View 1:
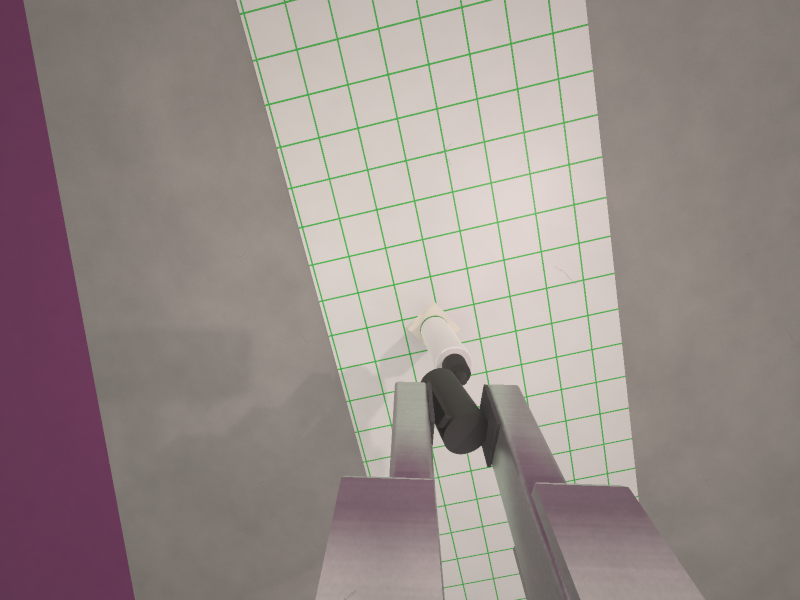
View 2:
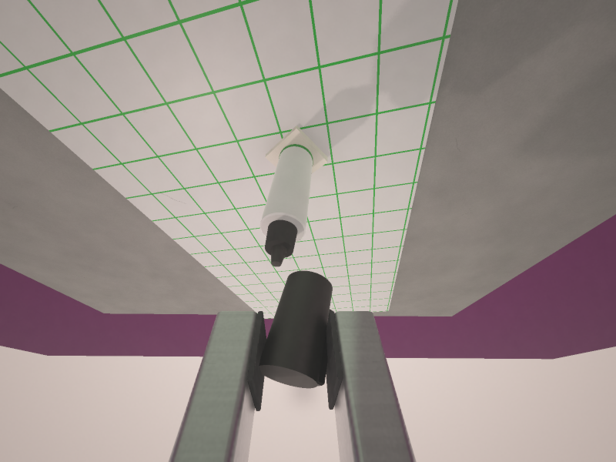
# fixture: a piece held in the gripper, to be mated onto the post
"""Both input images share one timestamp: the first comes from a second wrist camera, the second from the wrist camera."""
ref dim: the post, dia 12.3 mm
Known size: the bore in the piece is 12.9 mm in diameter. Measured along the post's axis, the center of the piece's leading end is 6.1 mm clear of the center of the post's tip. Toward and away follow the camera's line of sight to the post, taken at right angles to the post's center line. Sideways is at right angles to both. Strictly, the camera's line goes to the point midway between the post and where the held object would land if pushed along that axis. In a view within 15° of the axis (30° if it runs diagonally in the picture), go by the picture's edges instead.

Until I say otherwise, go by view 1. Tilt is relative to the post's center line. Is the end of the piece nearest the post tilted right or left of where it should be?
left
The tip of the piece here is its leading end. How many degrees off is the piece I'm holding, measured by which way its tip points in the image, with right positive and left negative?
-6°
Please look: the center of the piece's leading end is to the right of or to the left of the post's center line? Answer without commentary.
left
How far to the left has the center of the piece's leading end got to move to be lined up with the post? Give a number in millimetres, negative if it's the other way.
-10.6
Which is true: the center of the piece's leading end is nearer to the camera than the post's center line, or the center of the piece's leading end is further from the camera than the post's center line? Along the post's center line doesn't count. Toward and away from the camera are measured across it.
nearer
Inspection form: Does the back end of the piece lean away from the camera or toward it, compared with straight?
The back end leans 7° away from the camera.
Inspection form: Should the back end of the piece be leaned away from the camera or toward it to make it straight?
The back end should be leaned 7° toward the camera.
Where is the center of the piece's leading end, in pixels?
(437, 384)
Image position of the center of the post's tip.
(463, 381)
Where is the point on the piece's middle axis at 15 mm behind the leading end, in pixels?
(451, 407)
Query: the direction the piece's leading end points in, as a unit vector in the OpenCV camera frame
[-0.21, -0.29, 0.93]
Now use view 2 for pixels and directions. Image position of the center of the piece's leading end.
(309, 284)
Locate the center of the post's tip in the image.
(276, 264)
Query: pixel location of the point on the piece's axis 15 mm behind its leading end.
(299, 325)
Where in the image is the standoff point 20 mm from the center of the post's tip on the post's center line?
(265, 318)
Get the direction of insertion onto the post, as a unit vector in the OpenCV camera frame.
[0.07, -0.74, 0.67]
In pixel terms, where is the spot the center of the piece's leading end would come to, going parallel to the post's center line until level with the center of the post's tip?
(310, 269)
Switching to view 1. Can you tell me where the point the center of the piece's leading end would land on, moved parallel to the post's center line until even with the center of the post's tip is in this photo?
(435, 377)
